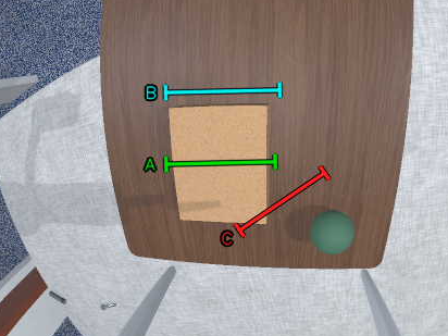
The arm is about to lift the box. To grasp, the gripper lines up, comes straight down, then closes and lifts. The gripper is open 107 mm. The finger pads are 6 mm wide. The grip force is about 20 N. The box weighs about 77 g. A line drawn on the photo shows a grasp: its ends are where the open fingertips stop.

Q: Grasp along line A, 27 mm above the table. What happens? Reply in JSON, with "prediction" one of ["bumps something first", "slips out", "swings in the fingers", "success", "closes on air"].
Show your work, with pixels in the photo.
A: Open fingertips: (166, 164) and (275, 161)
Way in: clear.
The fingers overlap it by 4 mm from their tips.
Width at the pads: 89 mm
Once gripped, the pads press on it head-on.
Weight: about 77 g
Center of mass: (221, 163), 4 mm horizontally from the middle of where it's gripped
The pads can hold that.
Answer: {"prediction": "success"}
